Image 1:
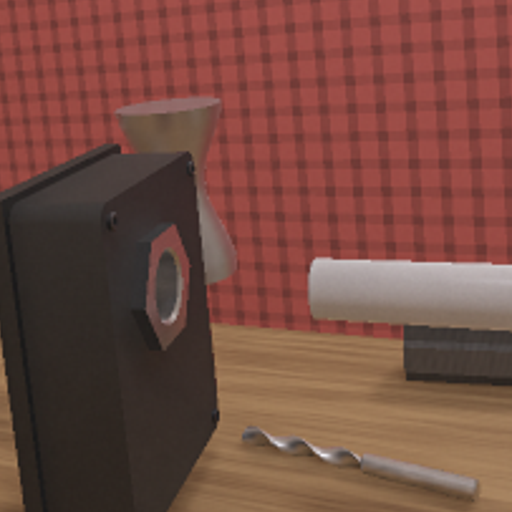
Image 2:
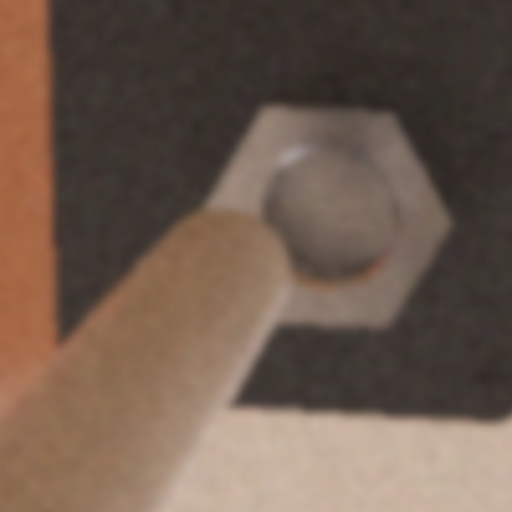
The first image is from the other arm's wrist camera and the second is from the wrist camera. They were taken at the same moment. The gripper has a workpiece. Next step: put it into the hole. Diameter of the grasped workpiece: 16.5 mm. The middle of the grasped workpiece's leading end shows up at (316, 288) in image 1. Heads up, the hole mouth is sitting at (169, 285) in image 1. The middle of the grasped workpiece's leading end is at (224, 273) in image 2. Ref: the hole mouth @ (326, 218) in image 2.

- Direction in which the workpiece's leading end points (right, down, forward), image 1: [-0.90, 0.04, 0.43]

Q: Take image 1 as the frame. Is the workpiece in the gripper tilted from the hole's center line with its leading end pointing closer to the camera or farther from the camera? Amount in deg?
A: Farther, 2.4°
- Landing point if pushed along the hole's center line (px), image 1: (176, 284)
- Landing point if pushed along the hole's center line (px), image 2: (286, 205)

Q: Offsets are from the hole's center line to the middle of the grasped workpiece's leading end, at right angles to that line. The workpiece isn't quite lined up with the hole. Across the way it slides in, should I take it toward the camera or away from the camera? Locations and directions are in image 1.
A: toward

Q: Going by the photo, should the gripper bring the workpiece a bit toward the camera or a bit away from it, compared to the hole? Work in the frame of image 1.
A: A bit toward the camera, 6 mm.
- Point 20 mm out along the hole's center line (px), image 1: (235, 287)

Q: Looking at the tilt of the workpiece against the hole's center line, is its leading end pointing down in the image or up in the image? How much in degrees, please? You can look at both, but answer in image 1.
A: Up, 0.9°

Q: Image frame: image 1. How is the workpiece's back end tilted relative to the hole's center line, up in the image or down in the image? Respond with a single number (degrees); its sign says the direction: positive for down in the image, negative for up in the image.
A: +0.9
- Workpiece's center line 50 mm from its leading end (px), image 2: (129, 401)
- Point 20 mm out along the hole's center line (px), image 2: (302, 249)
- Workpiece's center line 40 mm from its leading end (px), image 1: (469, 295)
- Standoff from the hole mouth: 41 mm

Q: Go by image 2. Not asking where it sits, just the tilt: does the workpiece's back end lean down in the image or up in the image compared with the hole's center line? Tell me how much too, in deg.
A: 0.0°
